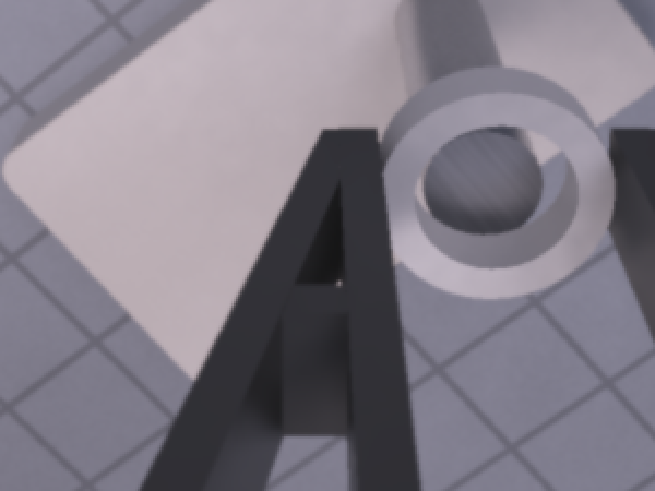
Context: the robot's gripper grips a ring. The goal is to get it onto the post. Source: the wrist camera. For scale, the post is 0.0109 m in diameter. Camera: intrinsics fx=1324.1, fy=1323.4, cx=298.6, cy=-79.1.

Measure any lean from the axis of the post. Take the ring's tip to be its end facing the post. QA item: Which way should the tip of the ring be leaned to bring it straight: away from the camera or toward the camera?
The tip should be leaned 3° away from the camera.
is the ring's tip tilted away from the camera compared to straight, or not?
no
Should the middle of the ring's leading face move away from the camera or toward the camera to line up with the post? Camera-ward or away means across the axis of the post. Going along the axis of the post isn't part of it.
away
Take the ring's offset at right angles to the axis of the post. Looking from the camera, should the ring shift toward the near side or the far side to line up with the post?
Far side
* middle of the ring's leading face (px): (488,167)
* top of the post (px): (483,187)
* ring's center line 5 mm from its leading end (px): (496,197)
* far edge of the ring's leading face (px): (513,260)
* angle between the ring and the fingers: 3°
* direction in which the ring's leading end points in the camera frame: [0.00, -0.33, 0.94]
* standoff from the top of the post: 2.7 mm
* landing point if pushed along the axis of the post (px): (484,153)
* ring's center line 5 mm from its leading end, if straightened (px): (496,194)
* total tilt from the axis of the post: 3°
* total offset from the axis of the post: 3.3 mm
